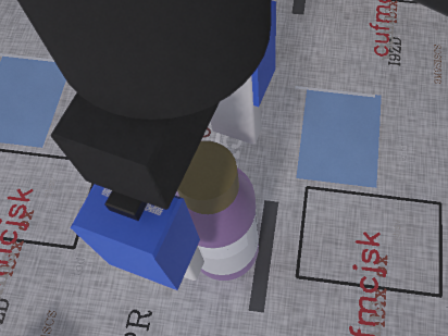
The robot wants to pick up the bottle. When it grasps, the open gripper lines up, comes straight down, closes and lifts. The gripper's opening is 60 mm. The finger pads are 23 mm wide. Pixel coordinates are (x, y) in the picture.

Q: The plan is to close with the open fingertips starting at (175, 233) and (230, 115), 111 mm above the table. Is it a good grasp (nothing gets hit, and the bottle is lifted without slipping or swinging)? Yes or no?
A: Yes
